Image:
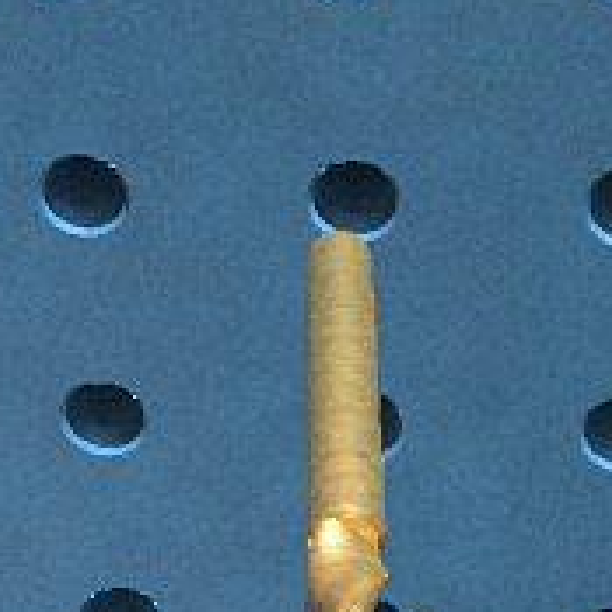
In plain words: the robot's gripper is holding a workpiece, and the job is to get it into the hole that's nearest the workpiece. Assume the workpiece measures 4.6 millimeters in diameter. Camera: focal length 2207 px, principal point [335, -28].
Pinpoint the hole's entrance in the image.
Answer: [354, 201]
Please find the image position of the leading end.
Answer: [339, 255]
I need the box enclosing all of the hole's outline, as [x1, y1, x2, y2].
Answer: [312, 164, 396, 237]
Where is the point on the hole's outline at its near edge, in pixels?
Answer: [360, 164]
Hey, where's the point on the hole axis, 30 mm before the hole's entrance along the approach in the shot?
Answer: [313, 445]
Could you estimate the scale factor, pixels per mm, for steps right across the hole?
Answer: 13.2
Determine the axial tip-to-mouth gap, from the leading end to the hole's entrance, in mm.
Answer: 12 mm
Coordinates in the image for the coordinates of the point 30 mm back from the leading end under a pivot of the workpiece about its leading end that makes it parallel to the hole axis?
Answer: [291, 533]
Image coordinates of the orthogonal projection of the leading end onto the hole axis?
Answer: [340, 286]
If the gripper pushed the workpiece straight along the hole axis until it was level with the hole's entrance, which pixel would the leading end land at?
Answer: [353, 171]
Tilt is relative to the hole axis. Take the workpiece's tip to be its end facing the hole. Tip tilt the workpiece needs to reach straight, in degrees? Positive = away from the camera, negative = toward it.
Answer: -2°
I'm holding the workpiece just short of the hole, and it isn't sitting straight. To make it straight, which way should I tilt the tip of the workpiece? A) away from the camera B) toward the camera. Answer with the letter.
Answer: B
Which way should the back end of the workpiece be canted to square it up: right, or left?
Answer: It should be canted left.
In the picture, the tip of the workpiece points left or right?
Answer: left
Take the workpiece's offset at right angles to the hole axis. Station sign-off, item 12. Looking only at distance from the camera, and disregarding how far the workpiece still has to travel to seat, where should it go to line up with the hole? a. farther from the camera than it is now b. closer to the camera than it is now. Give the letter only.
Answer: a
